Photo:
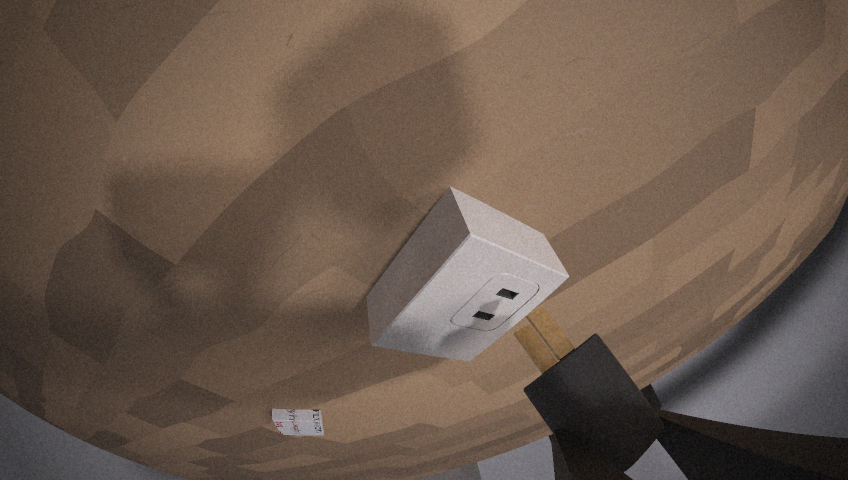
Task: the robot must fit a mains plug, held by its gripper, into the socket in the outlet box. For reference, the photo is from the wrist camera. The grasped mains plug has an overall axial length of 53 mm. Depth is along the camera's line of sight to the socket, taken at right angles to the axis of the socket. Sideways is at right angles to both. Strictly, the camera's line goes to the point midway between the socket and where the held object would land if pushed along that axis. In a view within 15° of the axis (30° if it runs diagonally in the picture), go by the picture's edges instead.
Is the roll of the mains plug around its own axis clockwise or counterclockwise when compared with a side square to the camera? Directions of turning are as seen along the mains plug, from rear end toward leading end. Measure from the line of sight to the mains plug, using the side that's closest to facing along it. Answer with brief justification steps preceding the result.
Across its leading end, its midline runs from (519, 324) to (534, 315)
Square to the camera, that would run from (519, 326) to (535, 313)
So it's rolled about 31° clockwise
=> Clockwise
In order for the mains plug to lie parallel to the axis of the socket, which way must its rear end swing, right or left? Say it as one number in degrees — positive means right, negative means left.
-14
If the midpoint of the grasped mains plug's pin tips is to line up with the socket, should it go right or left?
Left
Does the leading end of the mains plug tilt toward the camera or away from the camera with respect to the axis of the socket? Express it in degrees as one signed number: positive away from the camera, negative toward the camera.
-17
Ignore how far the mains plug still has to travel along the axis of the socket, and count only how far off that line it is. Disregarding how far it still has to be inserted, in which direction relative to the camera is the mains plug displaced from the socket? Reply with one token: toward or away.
toward
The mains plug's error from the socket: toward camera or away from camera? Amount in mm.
Toward camera, 4.5 mm.
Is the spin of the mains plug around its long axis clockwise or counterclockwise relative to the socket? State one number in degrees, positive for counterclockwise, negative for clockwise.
33
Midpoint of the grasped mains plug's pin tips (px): (527, 319)
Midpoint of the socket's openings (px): (495, 305)
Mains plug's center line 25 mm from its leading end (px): (574, 383)
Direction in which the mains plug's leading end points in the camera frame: [-0.49, -0.70, 0.52]
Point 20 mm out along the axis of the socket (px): (514, 354)
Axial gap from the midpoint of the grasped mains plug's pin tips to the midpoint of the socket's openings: 12.6 mm
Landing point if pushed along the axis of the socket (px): (513, 289)
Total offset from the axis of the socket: 8.9 mm
